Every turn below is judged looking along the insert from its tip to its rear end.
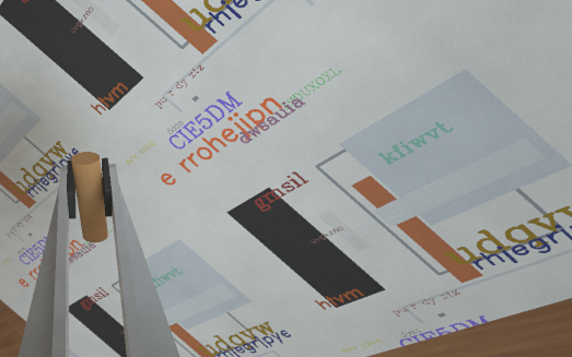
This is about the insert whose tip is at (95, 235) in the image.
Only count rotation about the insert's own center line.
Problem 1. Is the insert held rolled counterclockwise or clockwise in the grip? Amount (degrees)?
Counterclockwise, 6°
